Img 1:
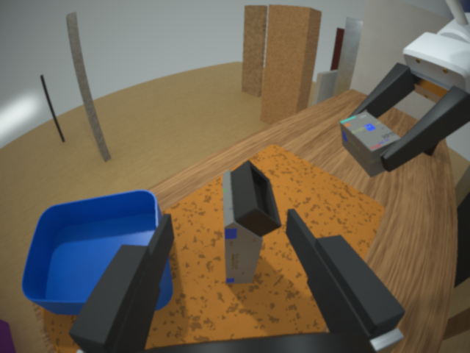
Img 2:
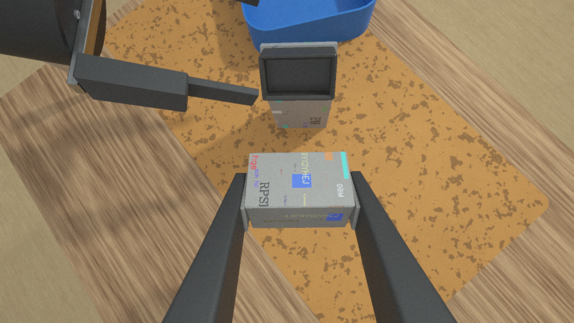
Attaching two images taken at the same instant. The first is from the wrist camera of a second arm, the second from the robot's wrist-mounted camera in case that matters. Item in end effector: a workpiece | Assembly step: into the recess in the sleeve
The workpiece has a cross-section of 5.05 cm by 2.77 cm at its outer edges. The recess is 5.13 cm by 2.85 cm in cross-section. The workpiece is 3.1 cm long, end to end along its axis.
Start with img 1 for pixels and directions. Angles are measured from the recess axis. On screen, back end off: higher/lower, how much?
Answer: Lower, 11°
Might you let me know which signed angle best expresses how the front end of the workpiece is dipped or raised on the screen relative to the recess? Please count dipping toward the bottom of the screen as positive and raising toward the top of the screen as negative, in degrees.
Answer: -11°
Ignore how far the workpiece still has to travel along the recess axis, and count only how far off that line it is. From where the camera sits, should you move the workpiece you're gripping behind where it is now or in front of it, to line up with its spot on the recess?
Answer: In front
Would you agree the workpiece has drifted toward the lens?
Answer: No
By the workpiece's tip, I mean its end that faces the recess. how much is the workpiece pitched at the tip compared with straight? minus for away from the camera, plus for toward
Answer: +16°
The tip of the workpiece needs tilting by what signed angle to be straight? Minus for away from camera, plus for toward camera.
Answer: -16°
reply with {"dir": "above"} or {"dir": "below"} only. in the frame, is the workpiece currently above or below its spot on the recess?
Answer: {"dir": "below"}
